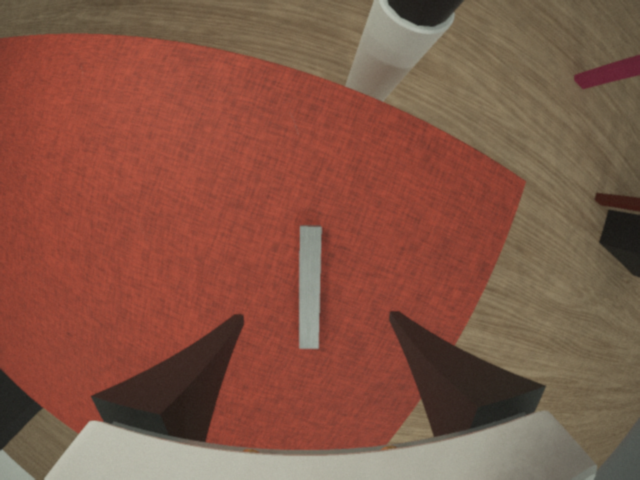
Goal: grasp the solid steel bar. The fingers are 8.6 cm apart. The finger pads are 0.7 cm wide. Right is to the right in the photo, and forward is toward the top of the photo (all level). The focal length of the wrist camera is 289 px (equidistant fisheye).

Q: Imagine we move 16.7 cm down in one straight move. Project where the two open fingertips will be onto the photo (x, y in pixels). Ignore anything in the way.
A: [277, 252] and [353, 251]

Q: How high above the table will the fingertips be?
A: -3.2 cm

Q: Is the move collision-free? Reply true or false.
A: false

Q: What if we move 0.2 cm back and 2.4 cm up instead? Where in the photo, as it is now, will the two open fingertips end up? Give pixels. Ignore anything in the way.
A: [234, 342] and [399, 338]

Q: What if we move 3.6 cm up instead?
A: [228, 350] and [406, 347]

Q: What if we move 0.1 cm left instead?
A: [242, 318] and [387, 315]

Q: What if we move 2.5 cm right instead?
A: [286, 319] and [428, 313]
